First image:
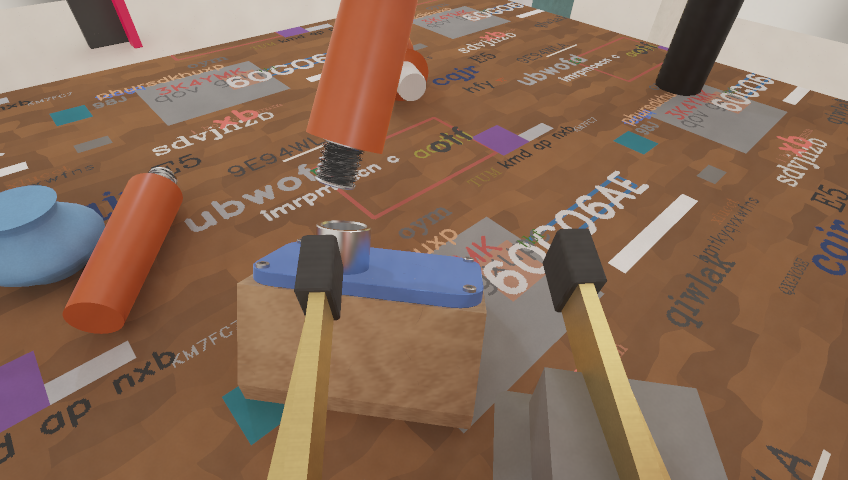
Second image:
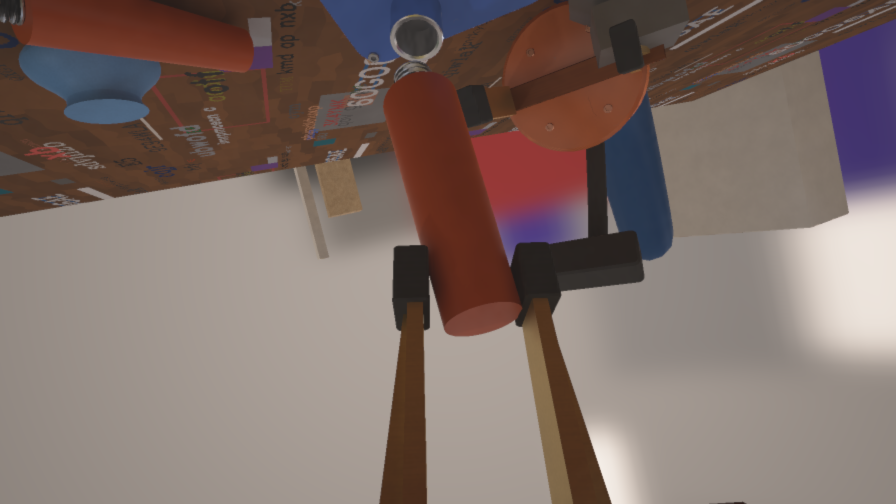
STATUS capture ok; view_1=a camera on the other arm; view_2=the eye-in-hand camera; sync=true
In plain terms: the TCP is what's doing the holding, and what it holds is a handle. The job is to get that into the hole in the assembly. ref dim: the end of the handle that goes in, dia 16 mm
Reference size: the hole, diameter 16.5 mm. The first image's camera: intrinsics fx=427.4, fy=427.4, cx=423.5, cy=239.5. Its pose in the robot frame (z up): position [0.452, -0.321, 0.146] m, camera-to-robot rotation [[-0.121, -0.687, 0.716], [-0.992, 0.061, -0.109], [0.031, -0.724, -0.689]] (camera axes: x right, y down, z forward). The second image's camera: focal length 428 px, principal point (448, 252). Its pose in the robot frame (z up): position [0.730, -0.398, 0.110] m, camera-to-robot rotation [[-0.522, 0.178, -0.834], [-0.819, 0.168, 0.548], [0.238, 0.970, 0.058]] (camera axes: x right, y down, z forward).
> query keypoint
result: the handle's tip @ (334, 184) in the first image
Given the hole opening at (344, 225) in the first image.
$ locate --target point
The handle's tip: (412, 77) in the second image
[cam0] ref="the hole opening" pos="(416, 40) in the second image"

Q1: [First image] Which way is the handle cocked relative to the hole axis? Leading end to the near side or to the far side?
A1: far side
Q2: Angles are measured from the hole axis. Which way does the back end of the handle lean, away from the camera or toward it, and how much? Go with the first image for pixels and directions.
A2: Toward the camera, 3 degrees.
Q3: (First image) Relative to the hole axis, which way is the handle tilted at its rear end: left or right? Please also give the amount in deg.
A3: right, 11°
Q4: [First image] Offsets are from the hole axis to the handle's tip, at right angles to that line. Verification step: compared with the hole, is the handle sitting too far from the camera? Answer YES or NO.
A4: NO
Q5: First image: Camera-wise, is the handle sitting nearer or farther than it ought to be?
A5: nearer
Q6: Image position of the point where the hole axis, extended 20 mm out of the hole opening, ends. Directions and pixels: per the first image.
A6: (346, 173)
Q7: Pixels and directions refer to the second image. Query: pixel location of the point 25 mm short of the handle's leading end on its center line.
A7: (425, 121)
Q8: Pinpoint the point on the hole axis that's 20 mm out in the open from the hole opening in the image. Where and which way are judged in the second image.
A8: (417, 76)
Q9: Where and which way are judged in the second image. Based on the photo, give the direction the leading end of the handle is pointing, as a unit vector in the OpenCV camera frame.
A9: [-0.23, -0.84, 0.50]
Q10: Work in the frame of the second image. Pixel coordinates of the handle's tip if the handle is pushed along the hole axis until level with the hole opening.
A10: (412, 49)
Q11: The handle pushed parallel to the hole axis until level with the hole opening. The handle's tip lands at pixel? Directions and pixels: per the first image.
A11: (332, 225)
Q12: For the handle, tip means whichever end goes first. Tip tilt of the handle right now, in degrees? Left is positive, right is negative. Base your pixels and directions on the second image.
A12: +10°
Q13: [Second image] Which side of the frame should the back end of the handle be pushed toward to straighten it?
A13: Left
